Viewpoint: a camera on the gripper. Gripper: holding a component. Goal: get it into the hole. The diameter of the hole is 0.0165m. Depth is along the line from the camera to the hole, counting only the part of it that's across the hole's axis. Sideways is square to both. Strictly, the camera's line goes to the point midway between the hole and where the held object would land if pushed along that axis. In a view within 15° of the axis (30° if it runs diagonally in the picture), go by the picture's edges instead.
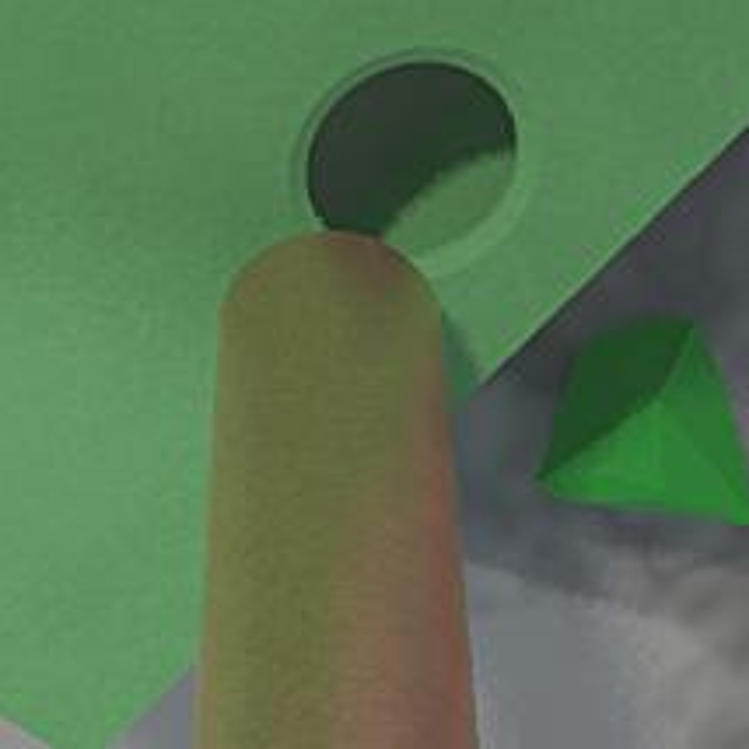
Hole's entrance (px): (415, 167)
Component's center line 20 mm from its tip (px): (331, 466)
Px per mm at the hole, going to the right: 13.5
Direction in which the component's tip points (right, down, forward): [0.05, -0.51, 0.86]
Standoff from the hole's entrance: 6 mm
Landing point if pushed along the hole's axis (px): (311, 276)

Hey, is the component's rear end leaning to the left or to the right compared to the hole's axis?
Left

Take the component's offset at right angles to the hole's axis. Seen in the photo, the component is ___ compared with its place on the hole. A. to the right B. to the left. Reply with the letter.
B

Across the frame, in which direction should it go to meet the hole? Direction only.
right

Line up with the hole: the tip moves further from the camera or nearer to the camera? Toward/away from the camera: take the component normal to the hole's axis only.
Nearer

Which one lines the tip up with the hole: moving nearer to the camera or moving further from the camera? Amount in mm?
4 mm nearer
